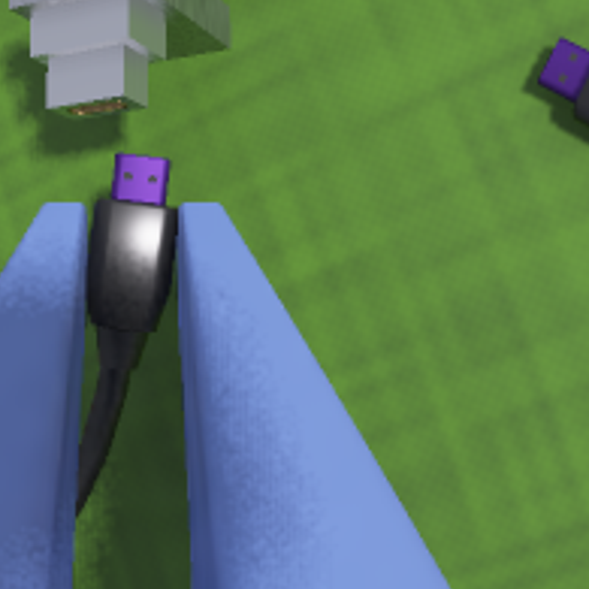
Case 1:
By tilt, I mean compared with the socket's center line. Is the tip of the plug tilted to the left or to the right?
The tip is tilted to the right.
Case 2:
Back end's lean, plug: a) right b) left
b
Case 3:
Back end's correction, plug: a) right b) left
a
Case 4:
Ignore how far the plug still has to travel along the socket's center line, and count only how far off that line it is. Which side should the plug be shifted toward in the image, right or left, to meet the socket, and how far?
Left, 6.9 mm
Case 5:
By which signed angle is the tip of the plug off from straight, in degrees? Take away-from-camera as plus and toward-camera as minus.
-10°
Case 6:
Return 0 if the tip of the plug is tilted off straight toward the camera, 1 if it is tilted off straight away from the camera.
0
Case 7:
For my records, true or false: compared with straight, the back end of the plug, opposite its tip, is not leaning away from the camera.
False
